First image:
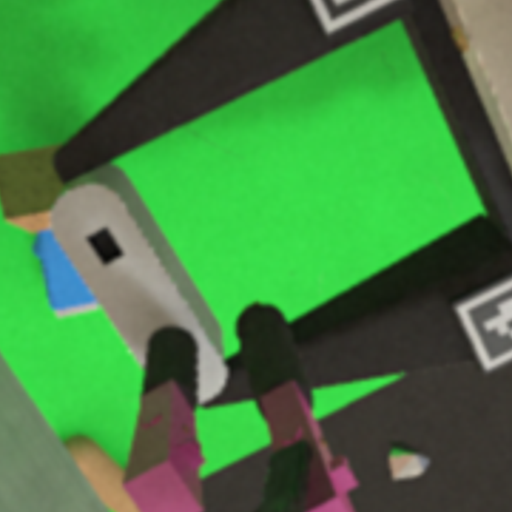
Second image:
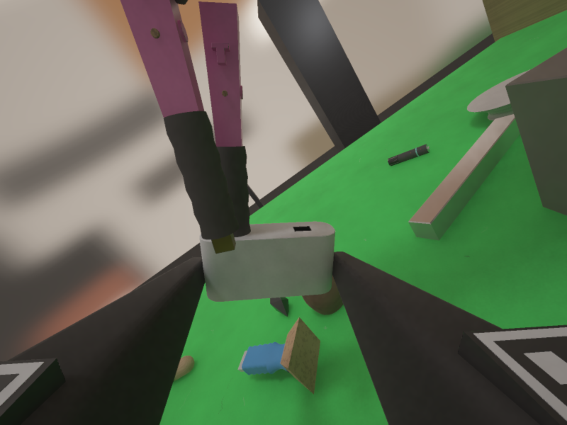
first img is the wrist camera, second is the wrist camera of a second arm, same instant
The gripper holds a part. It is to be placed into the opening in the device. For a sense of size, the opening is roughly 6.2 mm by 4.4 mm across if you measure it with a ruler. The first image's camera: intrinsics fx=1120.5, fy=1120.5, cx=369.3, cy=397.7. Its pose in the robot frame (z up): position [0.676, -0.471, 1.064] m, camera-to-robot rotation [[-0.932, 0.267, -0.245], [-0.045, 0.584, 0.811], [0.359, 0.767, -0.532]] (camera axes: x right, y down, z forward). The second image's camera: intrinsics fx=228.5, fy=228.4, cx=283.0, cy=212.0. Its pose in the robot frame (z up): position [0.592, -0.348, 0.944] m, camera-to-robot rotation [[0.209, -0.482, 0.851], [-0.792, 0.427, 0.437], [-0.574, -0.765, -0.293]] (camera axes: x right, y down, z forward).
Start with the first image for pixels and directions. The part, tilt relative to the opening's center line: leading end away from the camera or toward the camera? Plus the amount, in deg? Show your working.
Leading end at x=256, y=313
50 mm back along its center line: x=302, y=451
If it were straight, that would be at x=272, y=410
The difference has a component of 42.4 px away from the camera
At about 5.9 px/mm, that's 42.4 / 5.9 = 7.2 mm
Its rear end leans asin(7.2 / 50) = 8° that way, so its leading end points toward the camera
Answer: Toward, 8°
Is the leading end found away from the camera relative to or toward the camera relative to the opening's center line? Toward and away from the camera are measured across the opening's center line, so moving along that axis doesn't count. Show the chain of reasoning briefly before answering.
The first image: leading end at x=256, y=313, opening at x=105, y=246
The second image: leading end at x=226, y=249, opening at x=302, y=228
Let g be the gap along the axis, d the offset away from the first image's camera, and s the offset to the right in the first image
s ≈ 29.3 mm
In the first image it looks 3.2 mm out along the axis: 0.25 g + 0.93 d - 0.25 s = 3.2
In the second image it looks -6.3 mm out along the axis: 0.93 g + 0.15 d - 0.35 s = -6.3
Solving: g = 2.5 mm, d = 10.6 mm
Answer: Away
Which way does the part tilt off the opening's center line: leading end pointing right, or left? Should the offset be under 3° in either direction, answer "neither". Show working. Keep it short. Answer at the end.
Leading end at x=256, y=313
50 mm back along its center line: x=302, y=451
If it were straight, that would be at x=272, y=410
The difference has a component of 34.3 px right
At about 6.39 px/mm, that's 34.3 / 6.39 = 5.4 mm
Its rear end leans asin(5.4 / 50) = 6° that way, so its leading end points left
Answer: Left
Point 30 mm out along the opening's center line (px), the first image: x=91, y=290
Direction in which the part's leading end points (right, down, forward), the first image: [-0.23, -0.50, 0.84]
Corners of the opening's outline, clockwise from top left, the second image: x=293, y=226, x=309, y=226, x=311, y=230, x=294, y=231
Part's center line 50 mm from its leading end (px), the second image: x=162, y=41
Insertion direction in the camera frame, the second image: [0.01, 0.95, 0.31]
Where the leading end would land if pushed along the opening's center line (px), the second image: x=226, y=256
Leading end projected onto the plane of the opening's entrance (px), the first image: x=256, y=310
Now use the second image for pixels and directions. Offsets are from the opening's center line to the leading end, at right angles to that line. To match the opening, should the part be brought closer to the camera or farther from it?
Farther
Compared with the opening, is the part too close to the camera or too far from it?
Too close
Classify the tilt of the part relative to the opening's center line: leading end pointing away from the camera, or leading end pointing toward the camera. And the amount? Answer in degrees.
Away, 1°
